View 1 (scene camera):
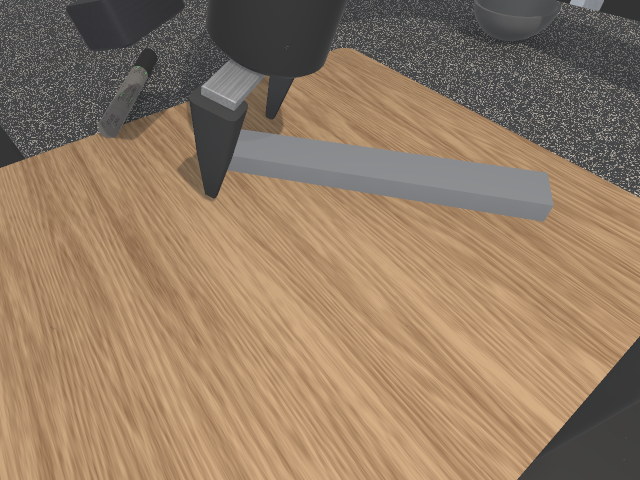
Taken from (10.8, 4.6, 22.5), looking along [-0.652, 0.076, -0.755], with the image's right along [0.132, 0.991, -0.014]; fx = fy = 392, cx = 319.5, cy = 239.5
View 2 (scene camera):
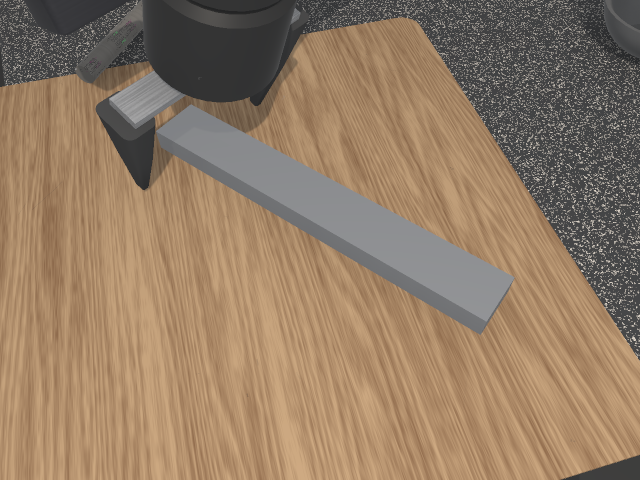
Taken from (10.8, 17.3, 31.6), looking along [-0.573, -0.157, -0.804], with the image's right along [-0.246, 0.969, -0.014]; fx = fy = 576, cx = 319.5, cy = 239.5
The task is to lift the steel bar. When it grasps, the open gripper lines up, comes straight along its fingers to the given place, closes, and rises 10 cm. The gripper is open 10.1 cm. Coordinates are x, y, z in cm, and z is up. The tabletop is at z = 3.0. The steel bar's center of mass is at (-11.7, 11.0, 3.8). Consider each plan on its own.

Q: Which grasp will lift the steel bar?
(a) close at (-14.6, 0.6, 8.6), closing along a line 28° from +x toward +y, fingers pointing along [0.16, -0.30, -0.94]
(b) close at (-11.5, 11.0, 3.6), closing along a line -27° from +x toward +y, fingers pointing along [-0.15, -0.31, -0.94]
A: (b)

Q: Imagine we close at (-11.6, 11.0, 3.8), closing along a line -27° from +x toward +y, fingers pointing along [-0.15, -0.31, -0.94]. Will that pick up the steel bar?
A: Yes.

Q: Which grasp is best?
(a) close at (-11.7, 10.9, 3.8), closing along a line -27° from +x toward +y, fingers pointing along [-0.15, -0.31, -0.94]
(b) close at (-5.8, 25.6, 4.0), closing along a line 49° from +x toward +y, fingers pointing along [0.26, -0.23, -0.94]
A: (a)

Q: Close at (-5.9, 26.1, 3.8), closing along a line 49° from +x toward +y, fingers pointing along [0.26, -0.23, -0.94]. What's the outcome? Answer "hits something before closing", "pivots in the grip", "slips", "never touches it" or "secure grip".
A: hits something before closing

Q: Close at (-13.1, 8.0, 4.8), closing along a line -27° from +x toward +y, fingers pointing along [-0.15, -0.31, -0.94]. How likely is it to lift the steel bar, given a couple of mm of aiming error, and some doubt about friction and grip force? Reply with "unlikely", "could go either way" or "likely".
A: unlikely

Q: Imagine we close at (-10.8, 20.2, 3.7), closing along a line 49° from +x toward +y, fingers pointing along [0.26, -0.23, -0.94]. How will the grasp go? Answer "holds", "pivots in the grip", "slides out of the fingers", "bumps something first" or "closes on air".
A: slides out of the fingers

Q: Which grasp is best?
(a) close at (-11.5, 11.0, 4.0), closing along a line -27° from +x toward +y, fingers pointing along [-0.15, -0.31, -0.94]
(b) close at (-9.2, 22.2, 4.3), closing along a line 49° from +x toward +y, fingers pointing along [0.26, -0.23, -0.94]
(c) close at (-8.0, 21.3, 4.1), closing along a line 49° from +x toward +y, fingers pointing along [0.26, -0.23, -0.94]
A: (a)

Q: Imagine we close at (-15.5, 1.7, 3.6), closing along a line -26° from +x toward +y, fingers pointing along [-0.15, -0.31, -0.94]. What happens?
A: It swings in the fingers, since they grip too far from its center of mass.

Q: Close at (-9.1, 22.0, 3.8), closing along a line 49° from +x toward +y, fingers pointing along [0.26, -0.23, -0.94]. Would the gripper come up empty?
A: Yes.

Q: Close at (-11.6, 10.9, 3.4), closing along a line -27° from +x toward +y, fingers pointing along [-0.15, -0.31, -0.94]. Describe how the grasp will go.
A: It's held firmly, and lifts cleanly.
